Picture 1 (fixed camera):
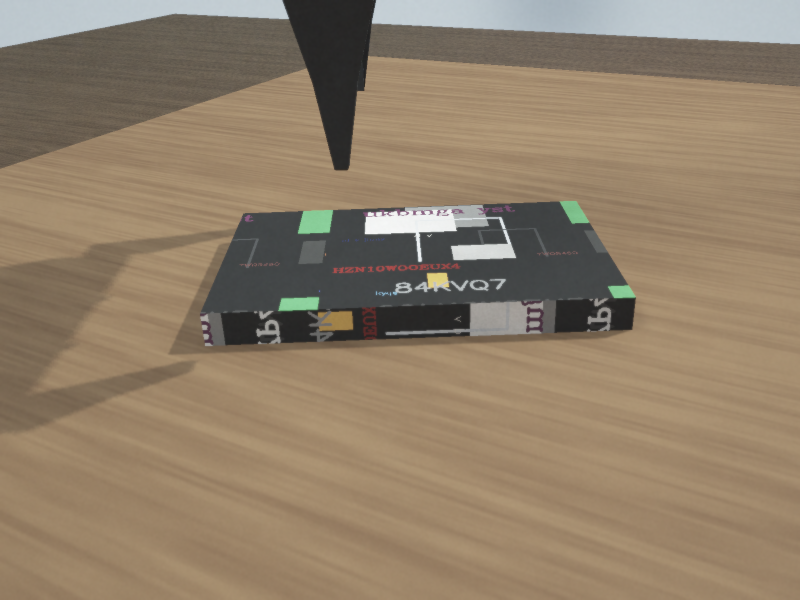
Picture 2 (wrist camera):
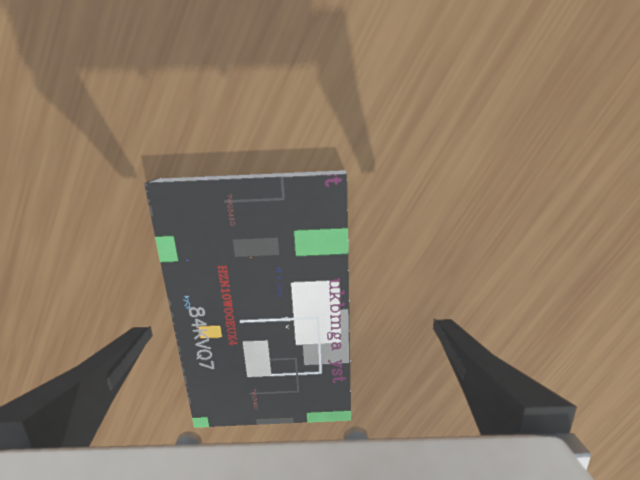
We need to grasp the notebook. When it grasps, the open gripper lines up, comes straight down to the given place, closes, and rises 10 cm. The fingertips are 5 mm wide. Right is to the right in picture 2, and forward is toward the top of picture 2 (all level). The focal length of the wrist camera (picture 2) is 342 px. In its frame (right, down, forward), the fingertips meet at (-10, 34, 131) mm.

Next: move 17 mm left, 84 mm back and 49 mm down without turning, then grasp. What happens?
It's held firmly, and lifts cleanly.

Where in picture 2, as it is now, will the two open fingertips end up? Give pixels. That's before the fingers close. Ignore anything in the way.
(181, 405) and (362, 400)
